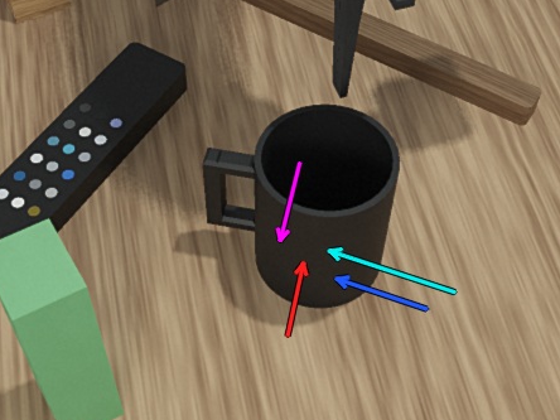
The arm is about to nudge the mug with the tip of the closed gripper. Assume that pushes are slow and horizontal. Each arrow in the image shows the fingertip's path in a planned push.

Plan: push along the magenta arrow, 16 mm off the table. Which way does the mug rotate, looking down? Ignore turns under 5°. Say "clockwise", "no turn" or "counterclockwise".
counterclockwise
